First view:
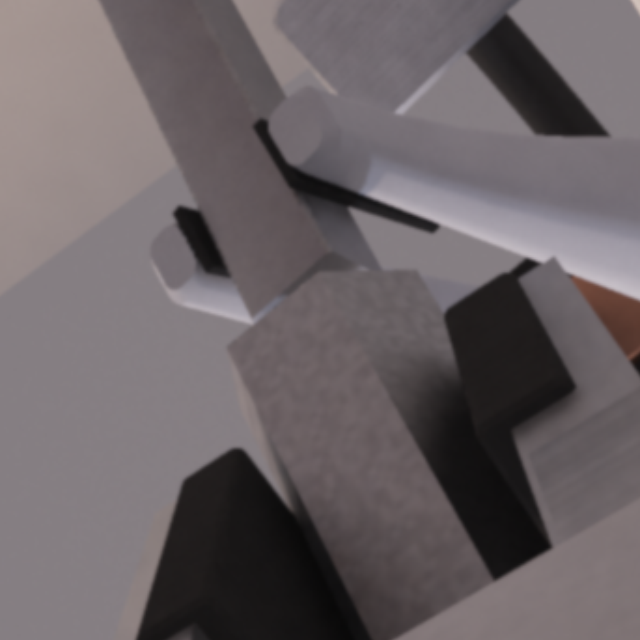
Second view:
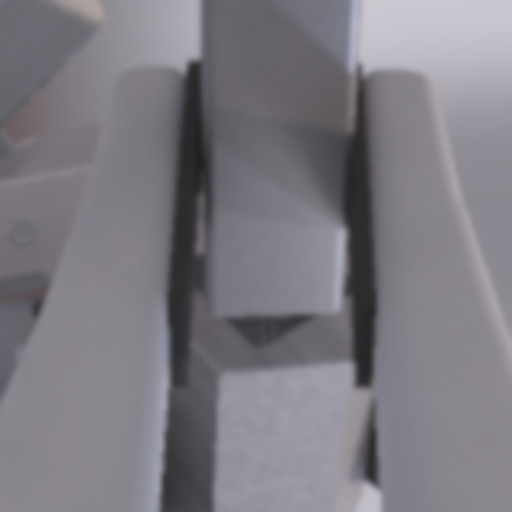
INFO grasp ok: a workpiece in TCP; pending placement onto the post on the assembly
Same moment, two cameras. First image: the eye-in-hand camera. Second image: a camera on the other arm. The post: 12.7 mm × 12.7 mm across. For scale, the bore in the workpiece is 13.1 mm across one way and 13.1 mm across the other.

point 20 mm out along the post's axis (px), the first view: [393, 440]
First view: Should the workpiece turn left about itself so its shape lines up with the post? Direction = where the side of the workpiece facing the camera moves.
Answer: yes
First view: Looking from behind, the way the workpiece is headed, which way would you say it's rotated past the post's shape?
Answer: Clockwise.
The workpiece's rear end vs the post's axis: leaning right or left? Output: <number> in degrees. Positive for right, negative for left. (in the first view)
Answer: 2
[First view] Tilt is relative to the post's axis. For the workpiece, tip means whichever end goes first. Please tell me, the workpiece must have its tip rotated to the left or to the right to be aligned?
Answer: To the right.
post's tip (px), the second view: [270, 262]
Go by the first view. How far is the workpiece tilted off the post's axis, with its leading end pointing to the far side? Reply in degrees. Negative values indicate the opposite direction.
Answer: 0
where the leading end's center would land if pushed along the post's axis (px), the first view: [300, 292]
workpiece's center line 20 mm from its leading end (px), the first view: [404, 485]
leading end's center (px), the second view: [268, 278]
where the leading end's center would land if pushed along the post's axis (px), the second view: [269, 230]
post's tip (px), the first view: [321, 301]
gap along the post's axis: 7.0 mm
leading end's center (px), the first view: [324, 340]
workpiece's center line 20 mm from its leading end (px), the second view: [260, 401]
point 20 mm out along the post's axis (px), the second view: [267, 391]
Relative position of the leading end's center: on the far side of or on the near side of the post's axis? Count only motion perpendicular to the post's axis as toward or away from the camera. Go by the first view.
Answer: near side
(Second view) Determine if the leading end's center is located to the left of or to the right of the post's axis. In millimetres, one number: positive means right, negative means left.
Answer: -0.2
